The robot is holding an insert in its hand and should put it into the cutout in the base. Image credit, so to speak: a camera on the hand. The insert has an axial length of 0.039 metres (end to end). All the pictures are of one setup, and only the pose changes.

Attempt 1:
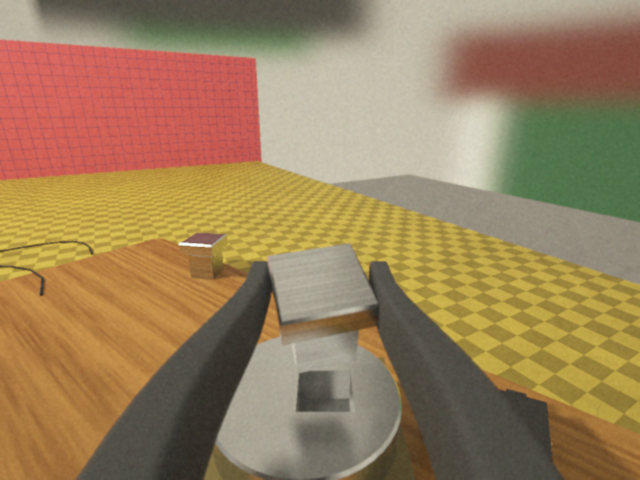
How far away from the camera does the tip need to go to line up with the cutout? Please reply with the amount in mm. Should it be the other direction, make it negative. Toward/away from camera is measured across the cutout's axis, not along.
-1
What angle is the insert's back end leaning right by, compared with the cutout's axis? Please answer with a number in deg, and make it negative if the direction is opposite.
0
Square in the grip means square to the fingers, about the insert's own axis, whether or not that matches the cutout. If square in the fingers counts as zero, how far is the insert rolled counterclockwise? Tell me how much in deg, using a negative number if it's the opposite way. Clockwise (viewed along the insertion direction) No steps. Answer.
13
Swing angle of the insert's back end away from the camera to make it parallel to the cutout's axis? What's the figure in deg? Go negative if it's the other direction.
19
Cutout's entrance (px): (324, 389)
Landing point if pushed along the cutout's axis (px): (319, 388)
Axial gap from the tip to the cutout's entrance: 25 mm

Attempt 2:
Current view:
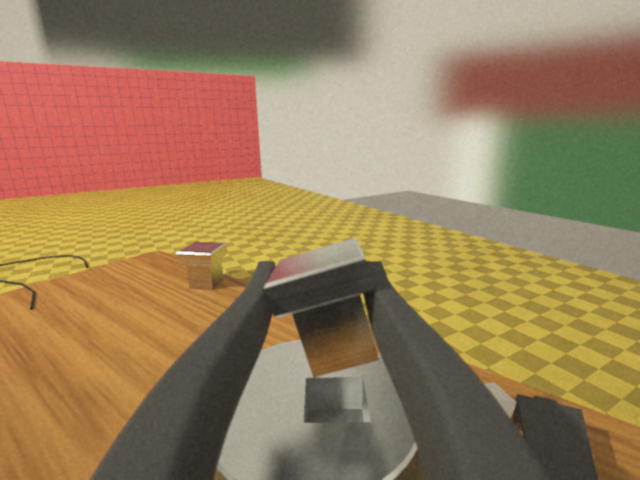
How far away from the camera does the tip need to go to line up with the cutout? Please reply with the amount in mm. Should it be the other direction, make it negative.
-1
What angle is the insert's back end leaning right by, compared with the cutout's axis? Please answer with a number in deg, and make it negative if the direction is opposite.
-16
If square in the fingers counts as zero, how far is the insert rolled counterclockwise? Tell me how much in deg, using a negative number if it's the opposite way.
-1
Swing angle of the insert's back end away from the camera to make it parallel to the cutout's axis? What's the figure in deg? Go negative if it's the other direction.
-6
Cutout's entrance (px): (335, 397)
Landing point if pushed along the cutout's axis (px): (344, 396)
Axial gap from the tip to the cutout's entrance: 21 mm
